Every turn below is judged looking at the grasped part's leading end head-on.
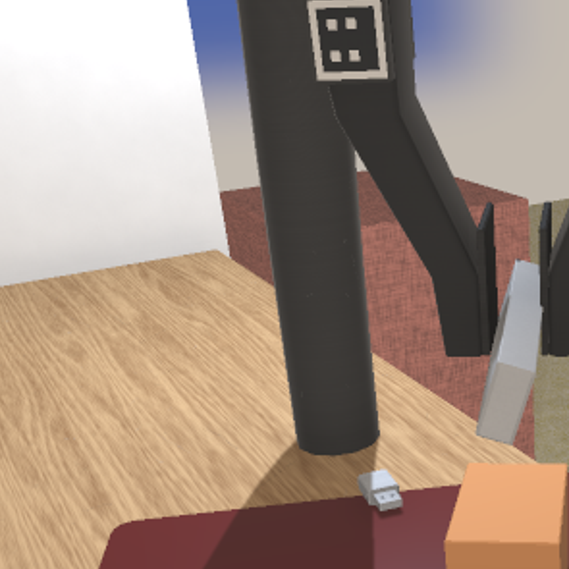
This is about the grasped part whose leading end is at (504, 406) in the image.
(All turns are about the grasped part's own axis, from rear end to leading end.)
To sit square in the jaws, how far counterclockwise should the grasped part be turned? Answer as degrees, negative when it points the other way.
18

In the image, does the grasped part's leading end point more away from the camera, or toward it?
toward
